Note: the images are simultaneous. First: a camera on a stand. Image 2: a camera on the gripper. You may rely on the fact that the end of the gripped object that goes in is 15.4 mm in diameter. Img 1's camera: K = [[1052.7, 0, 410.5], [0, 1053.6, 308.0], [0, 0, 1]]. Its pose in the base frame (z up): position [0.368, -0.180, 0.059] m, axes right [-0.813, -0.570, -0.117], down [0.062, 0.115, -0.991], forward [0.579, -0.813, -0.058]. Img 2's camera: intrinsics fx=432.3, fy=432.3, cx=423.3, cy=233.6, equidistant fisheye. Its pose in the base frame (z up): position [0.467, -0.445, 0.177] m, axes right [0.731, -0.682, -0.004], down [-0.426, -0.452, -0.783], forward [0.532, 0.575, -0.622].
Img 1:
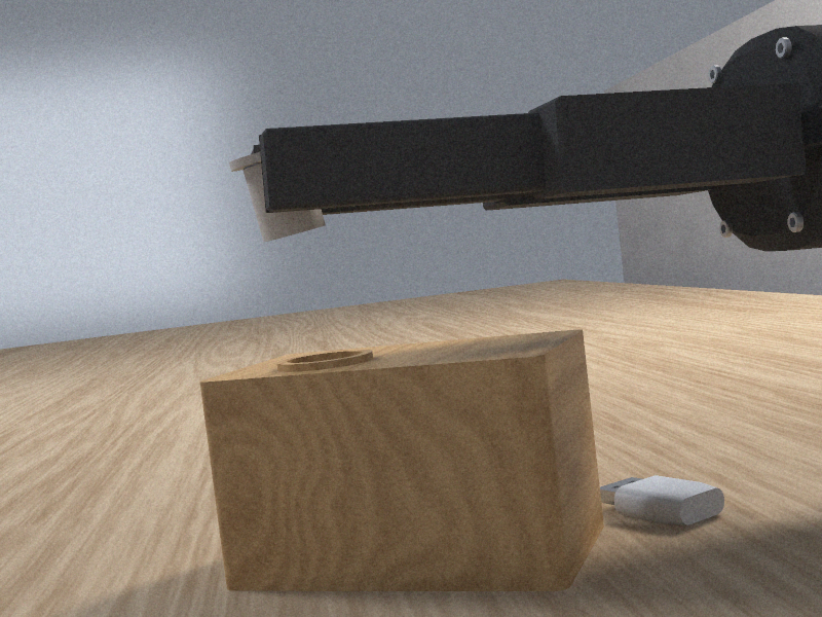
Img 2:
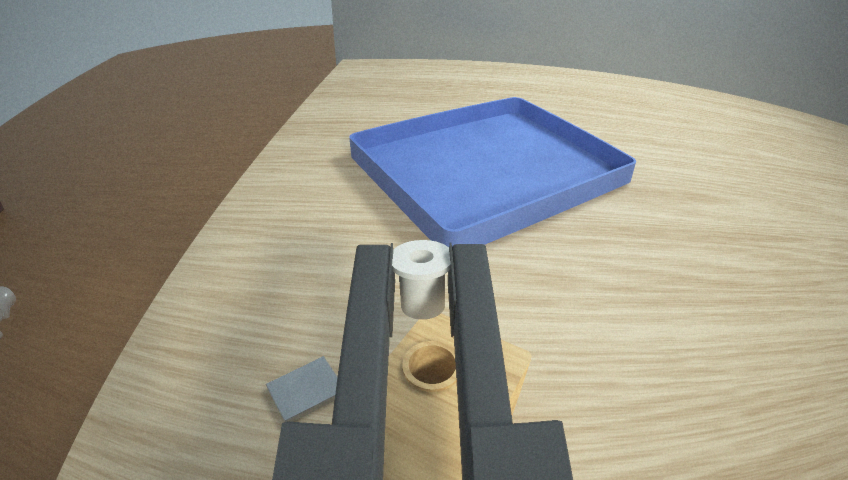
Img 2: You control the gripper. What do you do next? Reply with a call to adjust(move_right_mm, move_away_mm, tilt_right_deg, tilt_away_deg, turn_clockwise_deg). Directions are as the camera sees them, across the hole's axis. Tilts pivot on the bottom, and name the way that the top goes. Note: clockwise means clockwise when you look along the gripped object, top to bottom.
adjust(3.5, -3.9, 1, -9, 0)
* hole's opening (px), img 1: (324,356)
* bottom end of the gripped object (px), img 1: (294,233)
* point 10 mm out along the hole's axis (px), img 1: (319,316)
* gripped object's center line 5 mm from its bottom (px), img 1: (289,213)
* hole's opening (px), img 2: (432,364)
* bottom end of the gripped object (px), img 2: (423,305)
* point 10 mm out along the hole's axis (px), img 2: (432,349)
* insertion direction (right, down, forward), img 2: [0.00, 0.78, 0.62]
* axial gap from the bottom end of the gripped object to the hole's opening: 31 mm
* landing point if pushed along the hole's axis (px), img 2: (423,356)
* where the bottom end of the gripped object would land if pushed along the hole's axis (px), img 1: (310,360)

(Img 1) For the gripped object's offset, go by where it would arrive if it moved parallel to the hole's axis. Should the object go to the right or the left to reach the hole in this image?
The right
